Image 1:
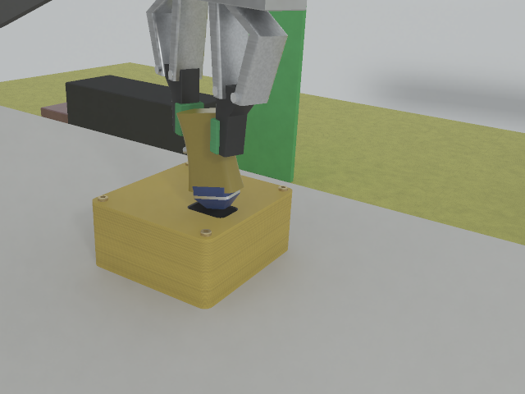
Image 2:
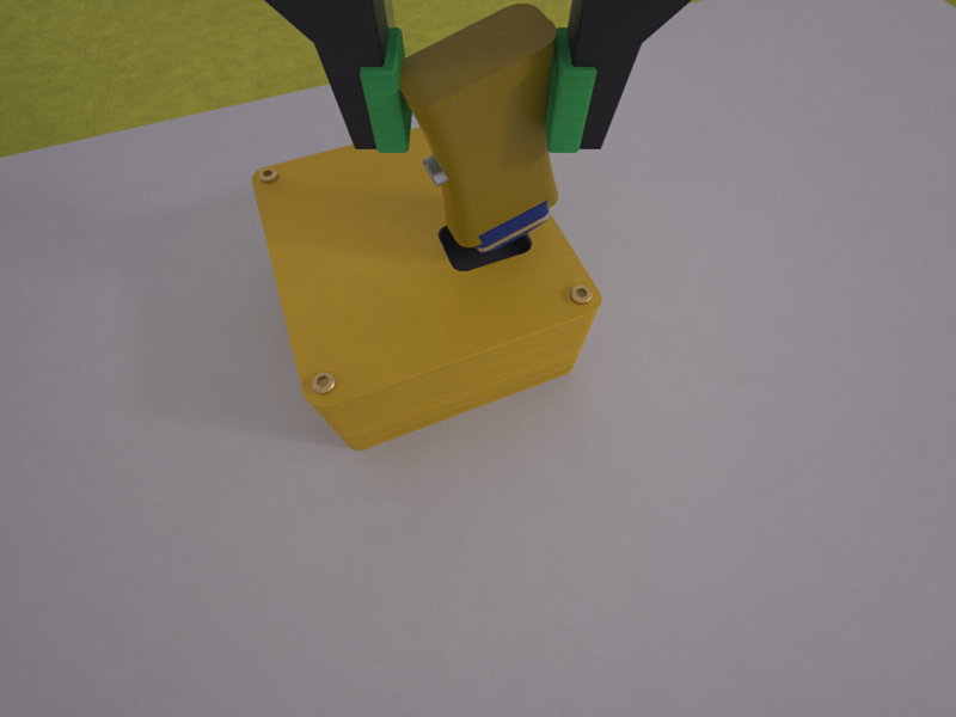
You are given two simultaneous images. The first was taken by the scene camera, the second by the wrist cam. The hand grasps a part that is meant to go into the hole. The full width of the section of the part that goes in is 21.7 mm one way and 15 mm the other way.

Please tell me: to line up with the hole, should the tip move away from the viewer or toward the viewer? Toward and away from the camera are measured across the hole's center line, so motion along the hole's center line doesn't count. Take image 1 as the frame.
Away
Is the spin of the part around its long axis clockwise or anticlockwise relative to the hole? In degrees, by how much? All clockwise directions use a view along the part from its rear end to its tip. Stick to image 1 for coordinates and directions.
Anticlockwise, 4°
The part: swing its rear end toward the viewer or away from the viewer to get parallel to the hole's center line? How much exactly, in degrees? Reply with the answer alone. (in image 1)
Toward, 6°
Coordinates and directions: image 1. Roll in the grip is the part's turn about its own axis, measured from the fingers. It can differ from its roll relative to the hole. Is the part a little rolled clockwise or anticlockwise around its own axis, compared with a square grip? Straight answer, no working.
Anticlockwise
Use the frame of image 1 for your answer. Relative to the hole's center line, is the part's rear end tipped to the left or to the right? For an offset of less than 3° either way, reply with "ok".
Left
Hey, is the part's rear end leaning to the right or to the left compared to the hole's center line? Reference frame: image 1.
Left
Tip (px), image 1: (218, 206)
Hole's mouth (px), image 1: (212, 208)
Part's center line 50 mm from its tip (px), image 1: (205, 112)
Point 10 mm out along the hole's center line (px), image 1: (213, 190)
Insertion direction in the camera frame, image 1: [-0.05, 0.93, 0.38]
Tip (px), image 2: (505, 231)
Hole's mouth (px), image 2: (484, 238)
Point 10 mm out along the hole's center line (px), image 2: (485, 213)
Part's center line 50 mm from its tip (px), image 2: (474, 58)
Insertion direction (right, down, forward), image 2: [0.00, 0.45, 0.89]
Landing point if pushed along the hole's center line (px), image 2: (505, 239)
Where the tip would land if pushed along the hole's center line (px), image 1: (218, 212)
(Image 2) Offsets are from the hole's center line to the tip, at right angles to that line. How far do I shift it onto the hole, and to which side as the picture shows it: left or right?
5.9 mm to the left
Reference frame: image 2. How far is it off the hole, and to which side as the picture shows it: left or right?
5.9 mm to the right
